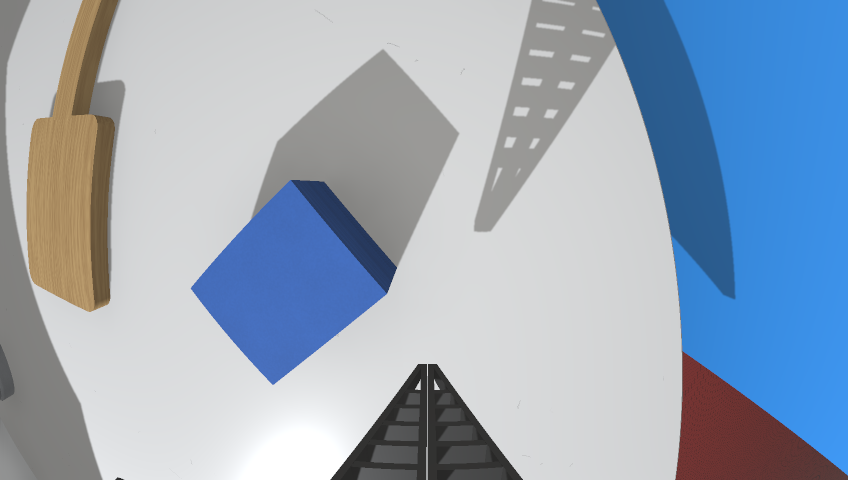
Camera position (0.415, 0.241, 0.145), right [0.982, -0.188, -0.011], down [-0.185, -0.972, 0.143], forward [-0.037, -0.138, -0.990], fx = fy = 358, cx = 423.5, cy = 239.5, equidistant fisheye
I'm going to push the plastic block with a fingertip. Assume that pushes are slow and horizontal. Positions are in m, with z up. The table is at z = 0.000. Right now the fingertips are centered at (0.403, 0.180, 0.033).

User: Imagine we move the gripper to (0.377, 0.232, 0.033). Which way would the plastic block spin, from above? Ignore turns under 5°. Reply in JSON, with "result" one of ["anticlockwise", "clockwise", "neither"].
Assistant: {"result": "anticlockwise"}
